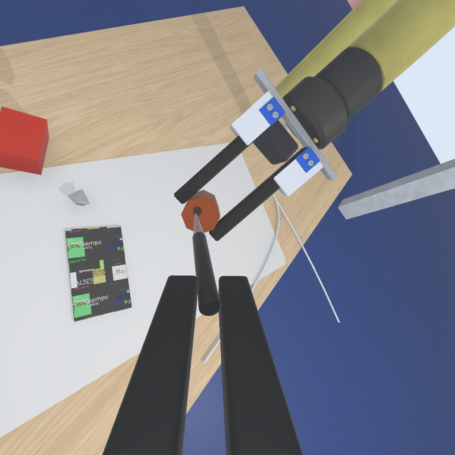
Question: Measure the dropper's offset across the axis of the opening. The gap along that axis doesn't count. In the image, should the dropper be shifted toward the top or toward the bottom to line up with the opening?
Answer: Toward the bottom

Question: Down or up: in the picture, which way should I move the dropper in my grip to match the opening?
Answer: down

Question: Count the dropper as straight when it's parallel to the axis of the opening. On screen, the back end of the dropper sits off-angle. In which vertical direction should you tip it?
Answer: Up

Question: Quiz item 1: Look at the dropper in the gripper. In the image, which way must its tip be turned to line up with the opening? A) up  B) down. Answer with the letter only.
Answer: B

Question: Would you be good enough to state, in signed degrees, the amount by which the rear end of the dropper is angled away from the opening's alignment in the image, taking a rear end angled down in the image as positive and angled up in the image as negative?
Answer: +7°

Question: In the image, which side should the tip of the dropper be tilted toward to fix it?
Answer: Right
